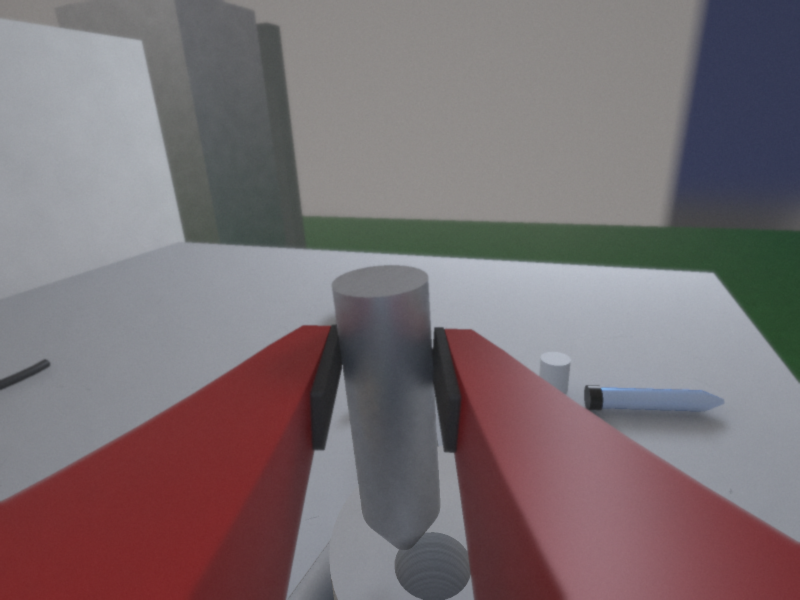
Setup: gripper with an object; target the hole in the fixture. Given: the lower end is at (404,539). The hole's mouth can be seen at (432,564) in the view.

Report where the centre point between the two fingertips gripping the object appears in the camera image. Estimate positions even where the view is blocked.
(387,348)
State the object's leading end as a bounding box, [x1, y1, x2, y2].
[392, 529, 416, 550]
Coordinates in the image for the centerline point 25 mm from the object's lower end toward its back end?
(397,469)
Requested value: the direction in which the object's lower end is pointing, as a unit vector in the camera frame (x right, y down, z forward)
[0.07, 0.93, 0.36]
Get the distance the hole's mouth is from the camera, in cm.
15.2 cm
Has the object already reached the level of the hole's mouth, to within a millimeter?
No
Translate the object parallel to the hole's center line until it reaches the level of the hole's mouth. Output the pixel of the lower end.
(405,557)
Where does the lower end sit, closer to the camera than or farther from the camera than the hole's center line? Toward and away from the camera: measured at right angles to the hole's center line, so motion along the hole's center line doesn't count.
Farther
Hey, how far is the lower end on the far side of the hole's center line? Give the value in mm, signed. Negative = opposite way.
2.3
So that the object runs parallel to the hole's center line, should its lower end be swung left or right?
Left
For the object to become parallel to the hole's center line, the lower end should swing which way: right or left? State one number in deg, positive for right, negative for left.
-2
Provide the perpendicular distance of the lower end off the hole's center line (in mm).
8.1
